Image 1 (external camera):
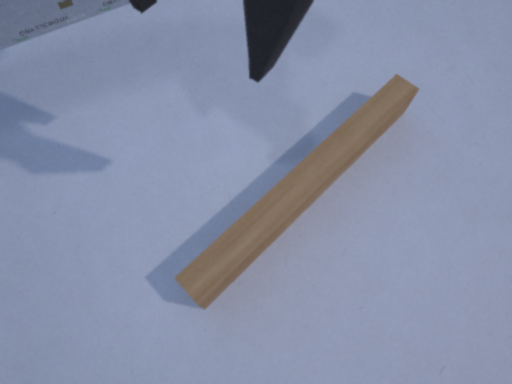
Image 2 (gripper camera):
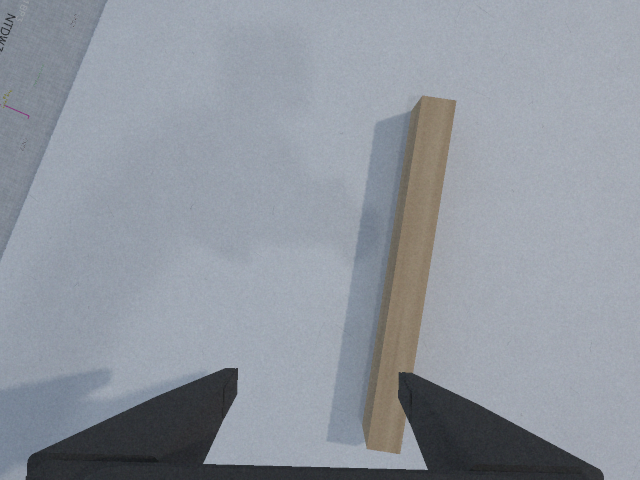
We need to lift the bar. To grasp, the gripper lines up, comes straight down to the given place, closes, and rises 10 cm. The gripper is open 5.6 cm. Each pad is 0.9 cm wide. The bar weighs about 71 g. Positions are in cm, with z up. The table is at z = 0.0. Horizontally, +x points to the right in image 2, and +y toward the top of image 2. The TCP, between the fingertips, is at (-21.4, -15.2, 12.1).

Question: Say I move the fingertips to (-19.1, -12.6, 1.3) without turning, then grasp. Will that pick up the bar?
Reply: No.

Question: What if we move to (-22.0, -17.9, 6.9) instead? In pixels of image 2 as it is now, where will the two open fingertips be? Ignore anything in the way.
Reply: (250, 394) and (365, 397)

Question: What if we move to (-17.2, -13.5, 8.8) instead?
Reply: (352, 314) and (481, 317)

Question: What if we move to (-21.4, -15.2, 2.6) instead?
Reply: (273, 319) and (367, 321)

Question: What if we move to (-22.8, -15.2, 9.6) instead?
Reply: (218, 358) and (354, 362)
